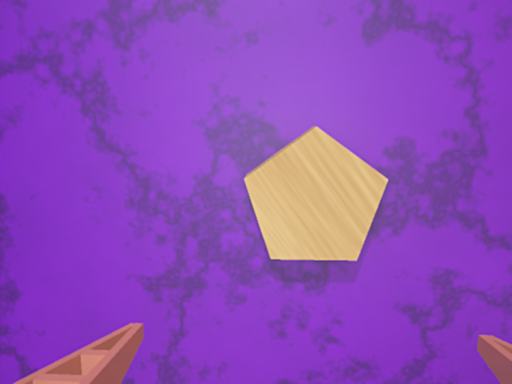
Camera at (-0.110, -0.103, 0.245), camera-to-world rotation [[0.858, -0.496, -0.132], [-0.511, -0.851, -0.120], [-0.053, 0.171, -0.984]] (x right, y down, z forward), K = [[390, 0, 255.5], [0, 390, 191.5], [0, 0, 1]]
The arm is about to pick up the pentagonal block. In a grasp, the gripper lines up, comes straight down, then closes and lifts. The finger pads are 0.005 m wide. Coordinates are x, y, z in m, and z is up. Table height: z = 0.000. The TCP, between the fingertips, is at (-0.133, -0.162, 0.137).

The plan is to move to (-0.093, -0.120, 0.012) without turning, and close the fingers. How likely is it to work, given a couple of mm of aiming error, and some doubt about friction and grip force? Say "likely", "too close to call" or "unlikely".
unlikely

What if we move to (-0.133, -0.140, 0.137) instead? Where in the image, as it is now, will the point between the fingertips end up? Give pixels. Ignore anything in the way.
(270, 277)

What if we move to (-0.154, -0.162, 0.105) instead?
(253, 314)
